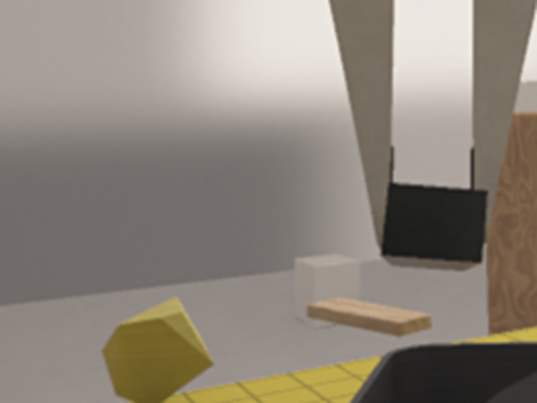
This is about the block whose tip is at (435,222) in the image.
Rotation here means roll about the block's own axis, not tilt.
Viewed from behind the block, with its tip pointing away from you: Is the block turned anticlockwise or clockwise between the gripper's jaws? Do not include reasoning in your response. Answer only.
Anticlockwise
